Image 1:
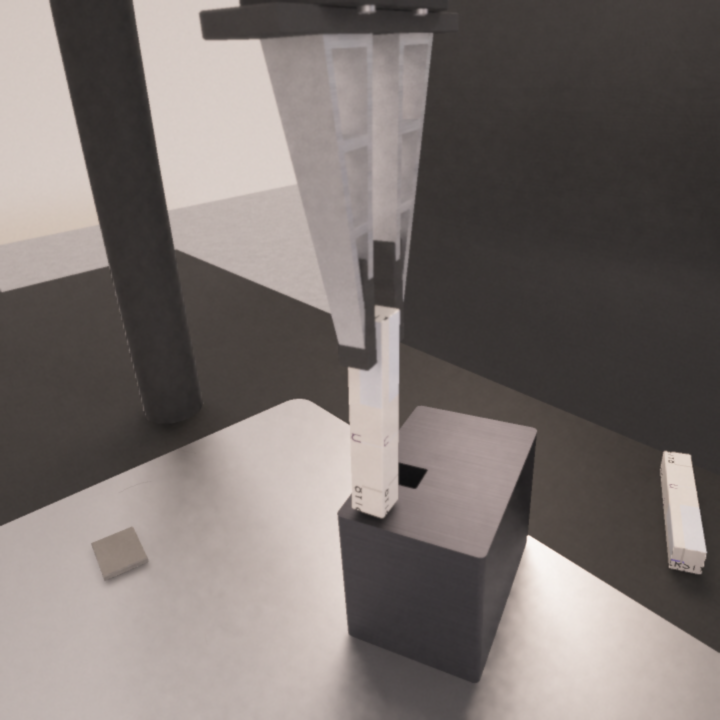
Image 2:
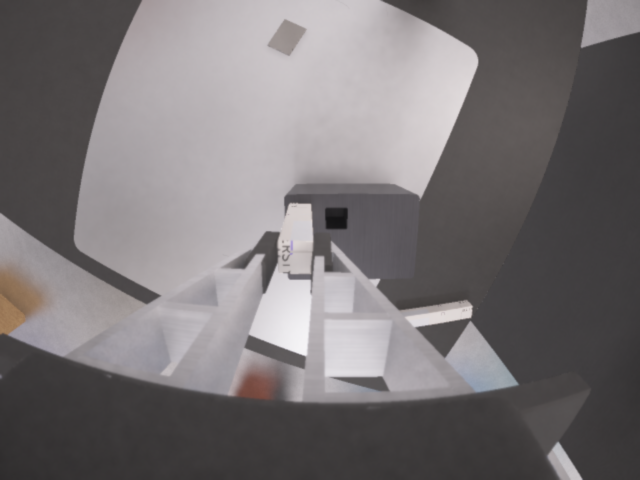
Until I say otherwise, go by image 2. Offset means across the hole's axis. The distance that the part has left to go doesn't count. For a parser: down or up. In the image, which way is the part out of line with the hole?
up
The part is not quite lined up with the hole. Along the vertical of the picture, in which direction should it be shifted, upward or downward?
Downward
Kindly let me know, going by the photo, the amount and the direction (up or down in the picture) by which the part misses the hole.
Up, 3 mm
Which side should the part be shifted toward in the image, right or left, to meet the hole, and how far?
Right, 24 mm
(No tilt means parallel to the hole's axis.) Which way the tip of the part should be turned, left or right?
It should be turned to the right.
